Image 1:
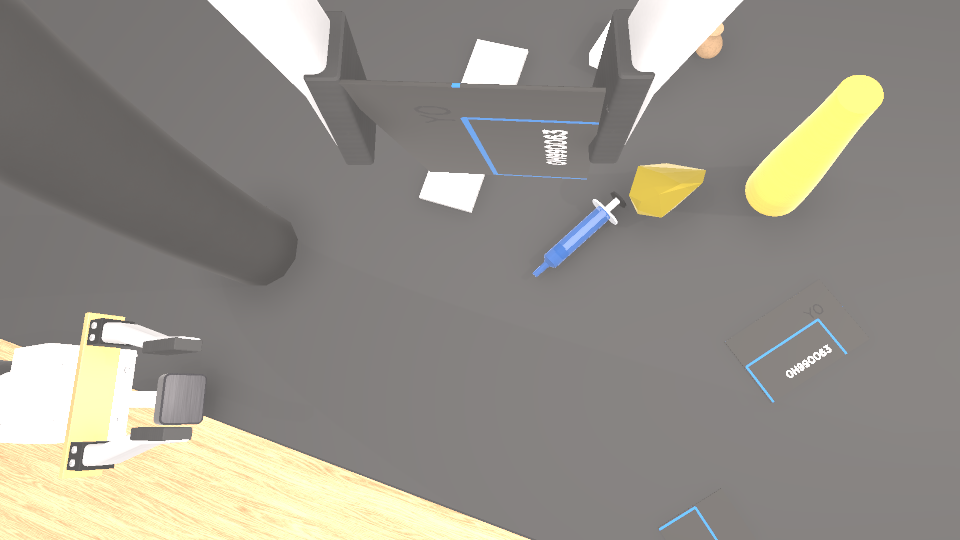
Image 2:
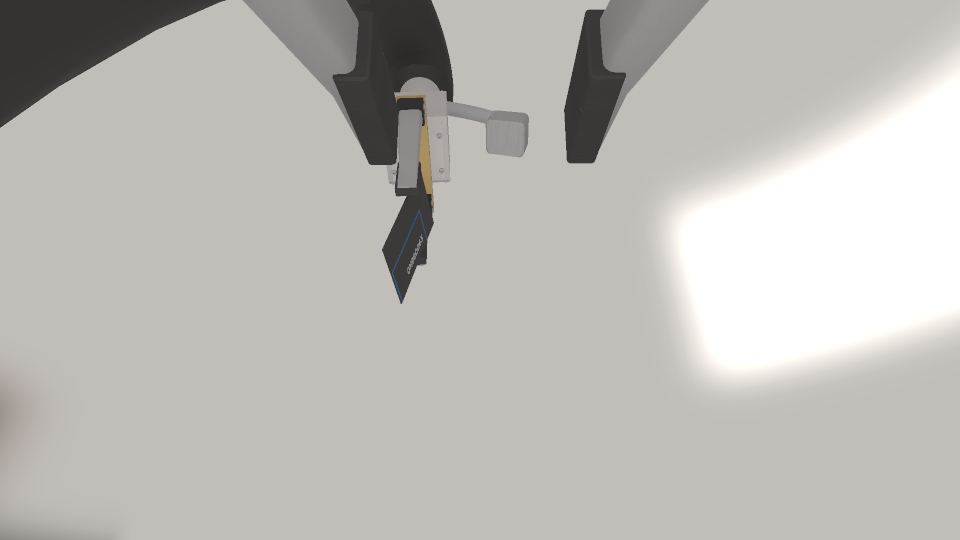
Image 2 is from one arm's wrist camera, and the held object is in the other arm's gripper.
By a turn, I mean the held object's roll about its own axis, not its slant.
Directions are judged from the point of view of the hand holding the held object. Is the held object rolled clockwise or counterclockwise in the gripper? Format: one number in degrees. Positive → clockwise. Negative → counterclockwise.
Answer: 5
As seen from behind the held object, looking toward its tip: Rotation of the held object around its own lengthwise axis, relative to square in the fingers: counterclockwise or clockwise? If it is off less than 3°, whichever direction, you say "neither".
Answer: Clockwise
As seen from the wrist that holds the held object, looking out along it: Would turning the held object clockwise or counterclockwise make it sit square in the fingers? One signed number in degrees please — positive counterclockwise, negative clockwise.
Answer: 5
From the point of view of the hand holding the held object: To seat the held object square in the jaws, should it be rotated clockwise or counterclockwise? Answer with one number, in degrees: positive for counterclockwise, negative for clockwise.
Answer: 5
